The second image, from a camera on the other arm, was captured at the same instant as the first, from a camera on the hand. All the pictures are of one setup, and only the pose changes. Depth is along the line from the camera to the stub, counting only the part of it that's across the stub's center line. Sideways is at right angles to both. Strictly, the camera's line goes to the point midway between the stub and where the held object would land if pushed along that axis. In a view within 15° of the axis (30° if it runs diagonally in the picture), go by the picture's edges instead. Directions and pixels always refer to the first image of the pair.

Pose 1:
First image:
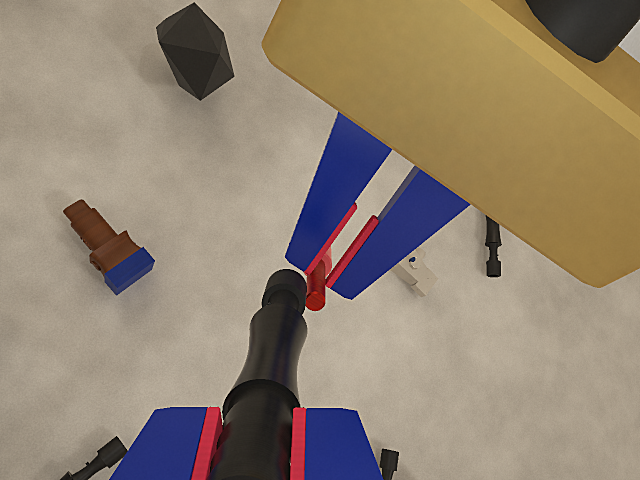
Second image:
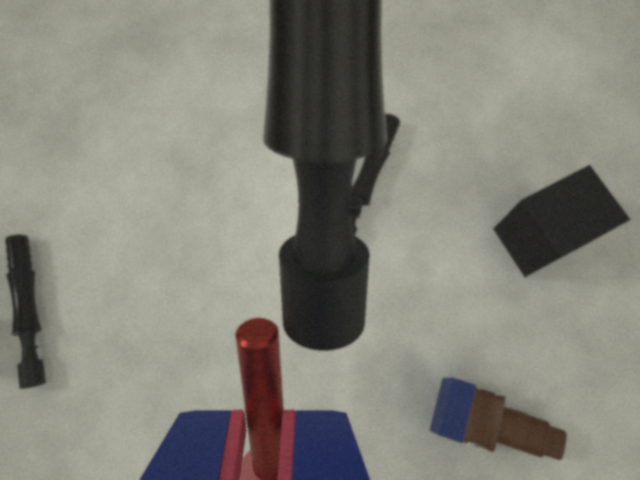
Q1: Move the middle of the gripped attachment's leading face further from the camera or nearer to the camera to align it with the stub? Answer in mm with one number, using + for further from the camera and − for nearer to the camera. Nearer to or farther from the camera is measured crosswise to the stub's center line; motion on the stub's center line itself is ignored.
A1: 4

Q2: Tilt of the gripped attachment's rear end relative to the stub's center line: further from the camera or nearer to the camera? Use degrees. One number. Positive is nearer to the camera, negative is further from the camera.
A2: 0

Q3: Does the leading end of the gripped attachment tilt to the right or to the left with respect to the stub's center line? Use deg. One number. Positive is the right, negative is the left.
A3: 0

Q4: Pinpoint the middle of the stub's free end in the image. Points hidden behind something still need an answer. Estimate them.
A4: (315,302)

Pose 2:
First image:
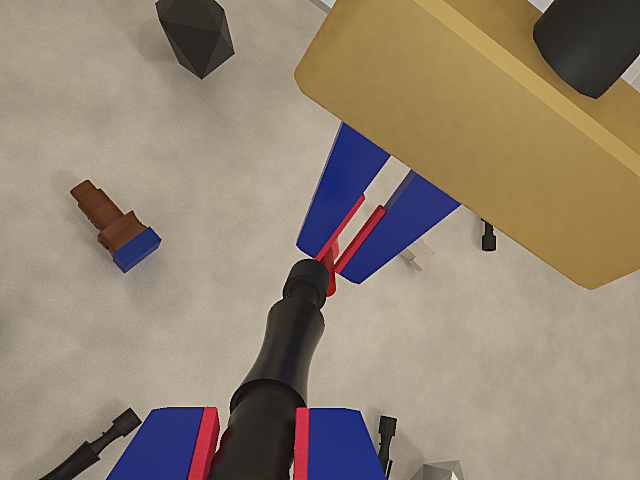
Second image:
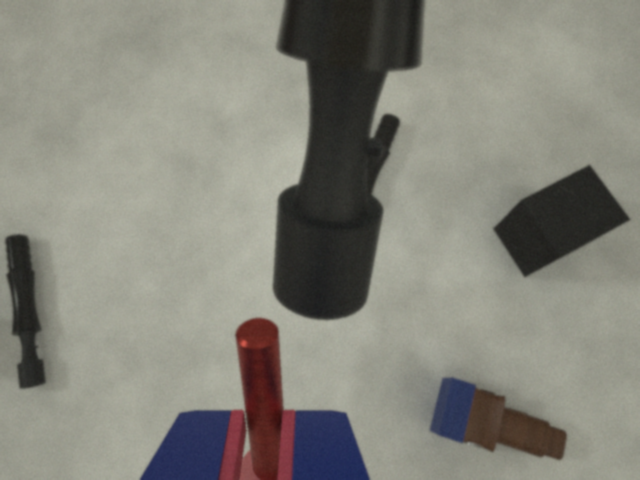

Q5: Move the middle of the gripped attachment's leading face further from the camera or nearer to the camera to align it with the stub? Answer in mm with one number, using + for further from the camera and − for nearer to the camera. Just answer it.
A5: 8

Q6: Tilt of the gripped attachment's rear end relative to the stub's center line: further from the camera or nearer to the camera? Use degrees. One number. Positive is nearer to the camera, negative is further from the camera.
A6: 1

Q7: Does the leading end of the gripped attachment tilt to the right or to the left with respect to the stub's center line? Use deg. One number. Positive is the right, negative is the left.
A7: 6

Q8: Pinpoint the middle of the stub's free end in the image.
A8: (326,288)

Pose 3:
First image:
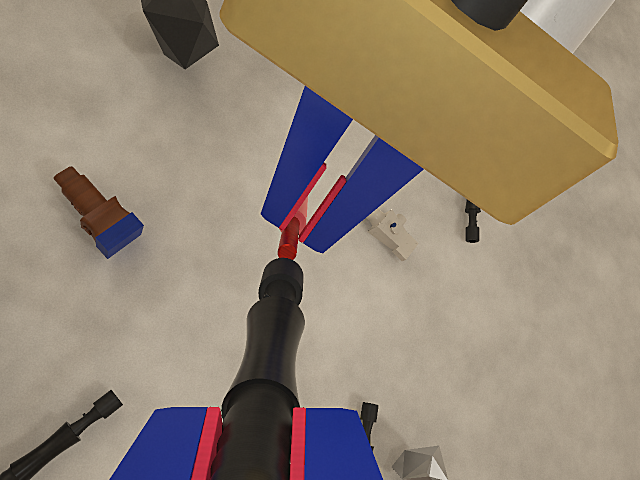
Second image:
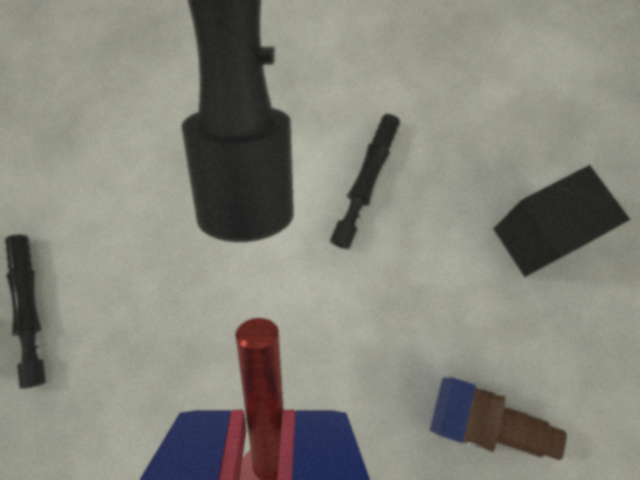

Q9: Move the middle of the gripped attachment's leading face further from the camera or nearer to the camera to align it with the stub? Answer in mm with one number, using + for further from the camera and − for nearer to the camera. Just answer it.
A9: 0

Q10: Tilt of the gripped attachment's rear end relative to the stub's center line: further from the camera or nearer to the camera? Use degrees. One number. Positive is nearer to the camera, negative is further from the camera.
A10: 0

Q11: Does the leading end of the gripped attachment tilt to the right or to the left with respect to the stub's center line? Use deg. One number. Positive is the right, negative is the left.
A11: 0

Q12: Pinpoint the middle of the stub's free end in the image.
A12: (286,253)

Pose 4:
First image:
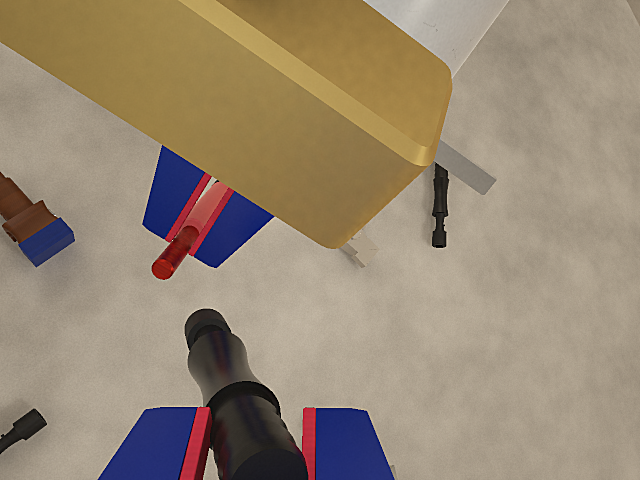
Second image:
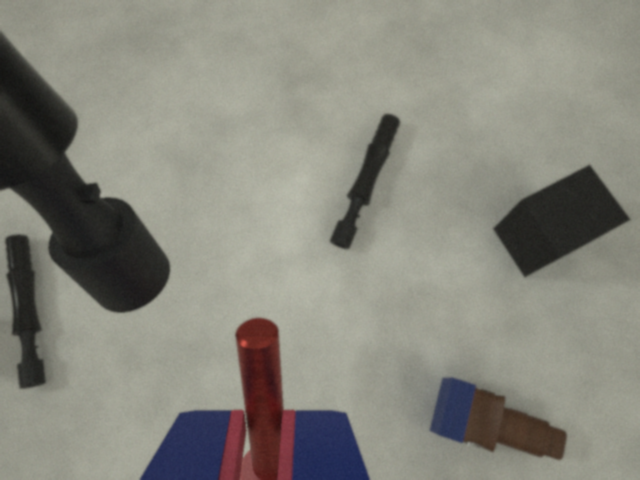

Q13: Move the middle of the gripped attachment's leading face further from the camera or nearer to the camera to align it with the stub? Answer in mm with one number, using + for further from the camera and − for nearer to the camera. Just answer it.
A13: -7

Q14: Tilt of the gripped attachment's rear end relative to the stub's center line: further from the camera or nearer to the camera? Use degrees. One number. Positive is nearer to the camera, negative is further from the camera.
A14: 21

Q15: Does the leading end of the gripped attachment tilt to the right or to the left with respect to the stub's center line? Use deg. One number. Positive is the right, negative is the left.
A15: -9

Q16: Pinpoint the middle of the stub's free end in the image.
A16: (161,270)

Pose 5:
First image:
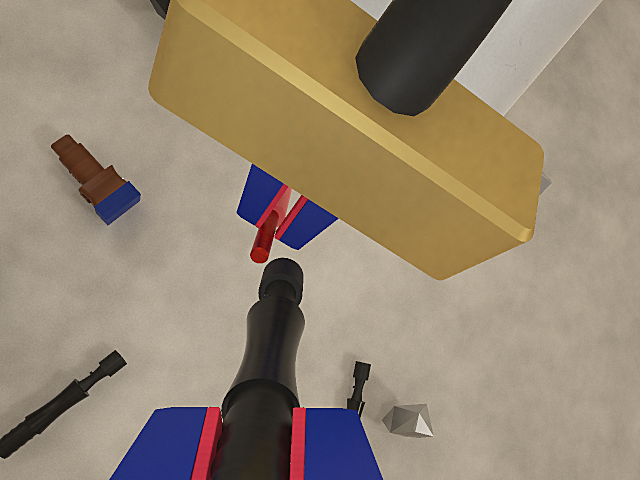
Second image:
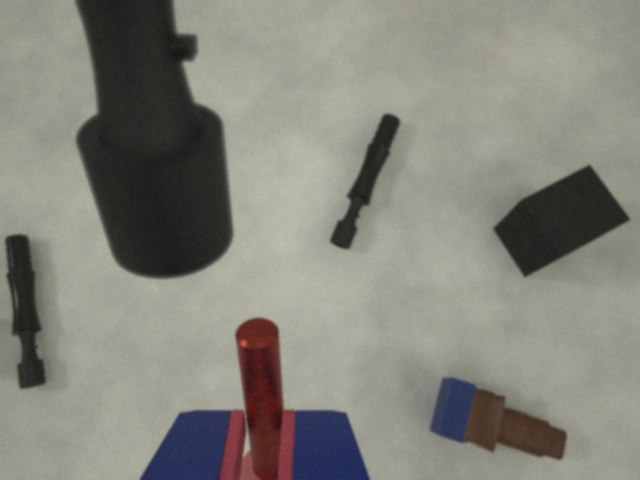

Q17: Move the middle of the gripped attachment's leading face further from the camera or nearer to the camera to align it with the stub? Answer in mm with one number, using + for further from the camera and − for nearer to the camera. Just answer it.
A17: 8

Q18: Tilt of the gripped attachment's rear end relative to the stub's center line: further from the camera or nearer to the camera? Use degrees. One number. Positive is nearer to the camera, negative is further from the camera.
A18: 8

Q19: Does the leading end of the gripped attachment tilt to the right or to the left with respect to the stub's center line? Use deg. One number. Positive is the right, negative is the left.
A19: 0

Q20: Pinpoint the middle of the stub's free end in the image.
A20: (259,256)
